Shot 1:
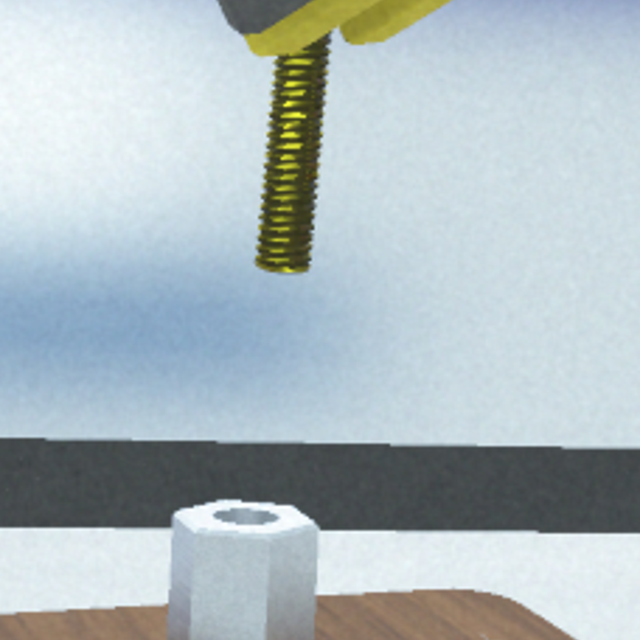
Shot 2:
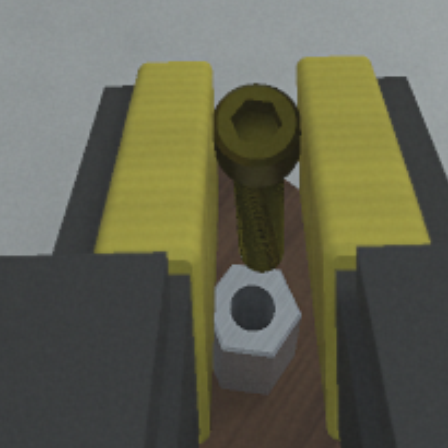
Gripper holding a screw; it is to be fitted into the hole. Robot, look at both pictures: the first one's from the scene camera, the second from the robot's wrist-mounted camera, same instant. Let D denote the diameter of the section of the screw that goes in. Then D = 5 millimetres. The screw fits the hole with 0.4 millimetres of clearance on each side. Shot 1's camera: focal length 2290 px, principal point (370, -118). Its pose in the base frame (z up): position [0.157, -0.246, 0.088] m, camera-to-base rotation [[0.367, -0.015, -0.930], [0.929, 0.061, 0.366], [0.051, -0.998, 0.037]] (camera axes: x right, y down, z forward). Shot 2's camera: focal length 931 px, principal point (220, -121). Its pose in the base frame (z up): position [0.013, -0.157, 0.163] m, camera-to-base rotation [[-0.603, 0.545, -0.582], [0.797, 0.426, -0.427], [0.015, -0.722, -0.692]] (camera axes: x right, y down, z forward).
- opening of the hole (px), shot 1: (246, 516)
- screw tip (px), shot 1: (282, 267)
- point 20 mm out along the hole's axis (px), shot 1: (258, 280)
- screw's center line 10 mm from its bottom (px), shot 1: (293, 151)
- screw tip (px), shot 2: (261, 250)
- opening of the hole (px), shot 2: (252, 307)
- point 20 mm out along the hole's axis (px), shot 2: (259, 236)
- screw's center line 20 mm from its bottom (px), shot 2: (258, 175)
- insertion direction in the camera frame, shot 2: [-0.01, 0.72, 0.69]
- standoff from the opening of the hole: 21 mm
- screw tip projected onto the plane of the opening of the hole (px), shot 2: (253, 326)
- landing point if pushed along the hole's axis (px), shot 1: (269, 520)

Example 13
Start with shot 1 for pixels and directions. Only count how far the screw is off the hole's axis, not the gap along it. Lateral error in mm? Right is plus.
2 mm

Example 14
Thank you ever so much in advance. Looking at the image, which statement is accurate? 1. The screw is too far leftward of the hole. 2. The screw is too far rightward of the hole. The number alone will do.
2

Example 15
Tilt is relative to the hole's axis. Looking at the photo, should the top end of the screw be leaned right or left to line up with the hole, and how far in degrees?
Left, 2°

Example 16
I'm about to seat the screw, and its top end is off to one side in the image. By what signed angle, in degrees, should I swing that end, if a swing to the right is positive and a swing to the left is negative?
-2°

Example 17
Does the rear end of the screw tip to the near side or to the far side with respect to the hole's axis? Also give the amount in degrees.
near side, 6 deg

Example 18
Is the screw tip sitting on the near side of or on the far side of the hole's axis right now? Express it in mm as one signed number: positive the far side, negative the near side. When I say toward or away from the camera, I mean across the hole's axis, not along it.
-1

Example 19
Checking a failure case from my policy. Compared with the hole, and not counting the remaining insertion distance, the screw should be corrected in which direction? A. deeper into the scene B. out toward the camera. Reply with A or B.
A
